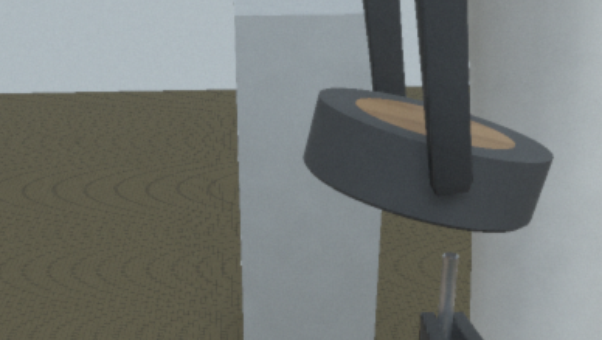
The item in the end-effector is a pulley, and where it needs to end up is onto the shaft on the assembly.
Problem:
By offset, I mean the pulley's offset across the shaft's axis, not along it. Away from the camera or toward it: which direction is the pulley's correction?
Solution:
Toward the camera.
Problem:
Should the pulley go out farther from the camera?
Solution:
No
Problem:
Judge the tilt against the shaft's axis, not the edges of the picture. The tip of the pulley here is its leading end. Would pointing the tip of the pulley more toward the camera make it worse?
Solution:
Yes
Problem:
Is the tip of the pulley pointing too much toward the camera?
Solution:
Yes
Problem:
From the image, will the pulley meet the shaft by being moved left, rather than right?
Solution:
No
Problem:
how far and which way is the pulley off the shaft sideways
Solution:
8.2 mm left
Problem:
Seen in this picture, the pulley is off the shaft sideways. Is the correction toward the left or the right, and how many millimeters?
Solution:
Toward the right, 8.2 mm
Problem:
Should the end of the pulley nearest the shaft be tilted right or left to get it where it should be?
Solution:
right
